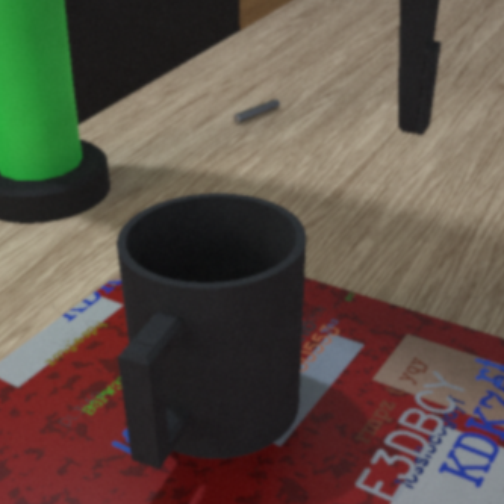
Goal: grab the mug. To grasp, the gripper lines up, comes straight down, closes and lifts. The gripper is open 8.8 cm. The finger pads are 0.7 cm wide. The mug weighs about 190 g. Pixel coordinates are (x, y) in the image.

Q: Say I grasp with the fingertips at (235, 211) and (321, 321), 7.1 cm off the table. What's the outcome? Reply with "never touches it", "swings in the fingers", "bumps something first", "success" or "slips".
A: slips
